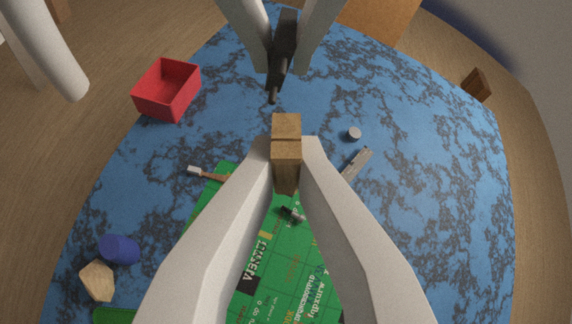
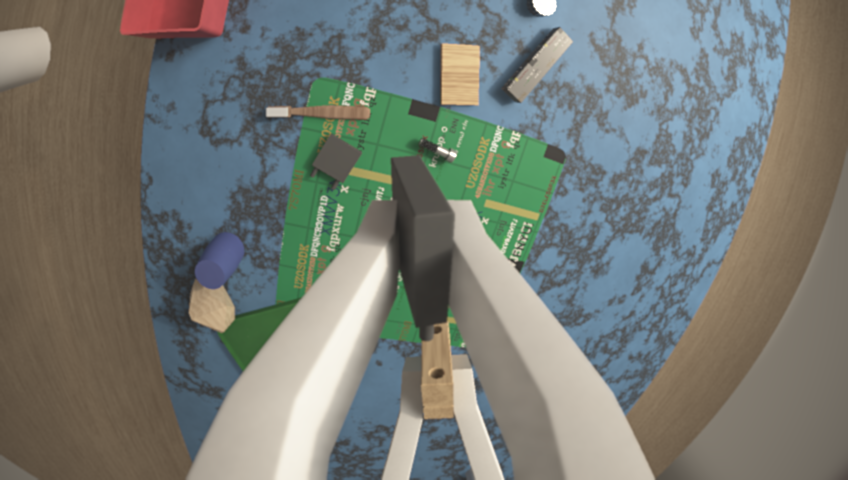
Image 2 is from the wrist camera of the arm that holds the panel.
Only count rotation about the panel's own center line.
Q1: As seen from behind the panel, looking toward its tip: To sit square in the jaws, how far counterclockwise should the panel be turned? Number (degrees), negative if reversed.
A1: -13
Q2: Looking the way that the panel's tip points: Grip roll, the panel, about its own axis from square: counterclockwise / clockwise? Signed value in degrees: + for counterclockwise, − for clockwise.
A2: 13
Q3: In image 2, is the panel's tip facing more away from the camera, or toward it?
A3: away
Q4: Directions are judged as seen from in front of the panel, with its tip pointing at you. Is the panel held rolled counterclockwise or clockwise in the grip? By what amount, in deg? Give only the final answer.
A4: 13 degrees clockwise
